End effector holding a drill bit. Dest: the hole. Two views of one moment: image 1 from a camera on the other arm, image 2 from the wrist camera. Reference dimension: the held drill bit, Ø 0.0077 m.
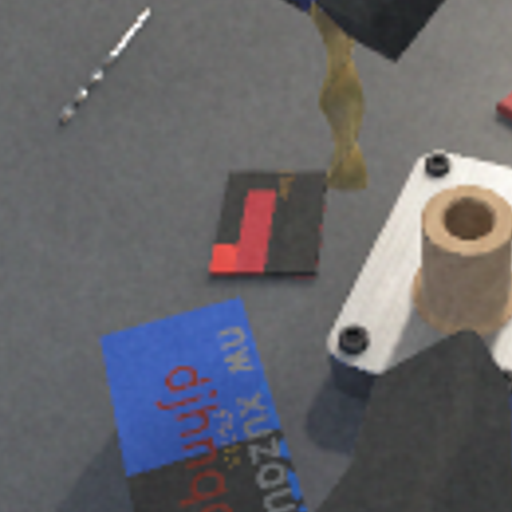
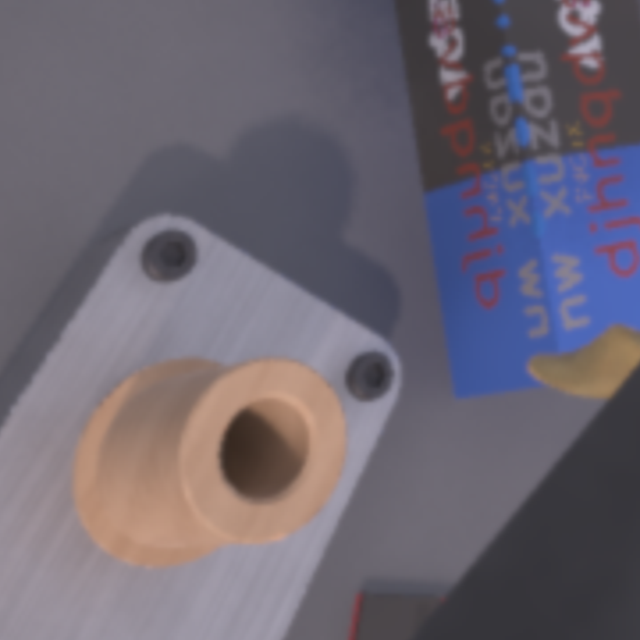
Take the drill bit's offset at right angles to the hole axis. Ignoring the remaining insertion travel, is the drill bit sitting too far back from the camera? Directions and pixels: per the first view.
No.
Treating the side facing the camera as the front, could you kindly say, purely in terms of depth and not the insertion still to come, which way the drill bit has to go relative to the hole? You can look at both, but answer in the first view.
Toward the back
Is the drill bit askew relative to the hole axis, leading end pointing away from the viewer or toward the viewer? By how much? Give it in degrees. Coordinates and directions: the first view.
0°
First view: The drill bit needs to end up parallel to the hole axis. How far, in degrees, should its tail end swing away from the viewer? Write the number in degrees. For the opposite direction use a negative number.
0
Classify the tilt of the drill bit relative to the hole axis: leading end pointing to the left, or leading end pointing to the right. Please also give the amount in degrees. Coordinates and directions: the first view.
0°
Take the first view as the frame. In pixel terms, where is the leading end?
(346, 184)
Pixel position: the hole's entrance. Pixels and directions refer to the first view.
(468, 218)
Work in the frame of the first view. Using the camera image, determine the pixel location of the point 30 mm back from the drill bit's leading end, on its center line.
(337, 55)
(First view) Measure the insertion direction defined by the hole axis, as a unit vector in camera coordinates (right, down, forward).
[-0.01, 0.74, 0.67]
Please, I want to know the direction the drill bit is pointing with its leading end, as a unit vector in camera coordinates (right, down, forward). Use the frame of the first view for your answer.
[-0.01, 0.74, 0.67]
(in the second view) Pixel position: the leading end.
(554, 370)
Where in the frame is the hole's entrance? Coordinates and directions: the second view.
(268, 447)
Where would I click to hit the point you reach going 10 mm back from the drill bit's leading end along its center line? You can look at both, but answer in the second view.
(610, 361)
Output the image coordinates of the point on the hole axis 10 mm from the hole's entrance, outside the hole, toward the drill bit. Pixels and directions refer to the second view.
(314, 441)
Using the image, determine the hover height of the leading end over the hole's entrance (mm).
19.4 mm
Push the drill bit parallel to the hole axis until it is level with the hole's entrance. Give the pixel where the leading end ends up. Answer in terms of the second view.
(458, 385)
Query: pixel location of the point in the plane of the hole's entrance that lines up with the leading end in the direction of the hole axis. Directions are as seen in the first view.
(351, 254)
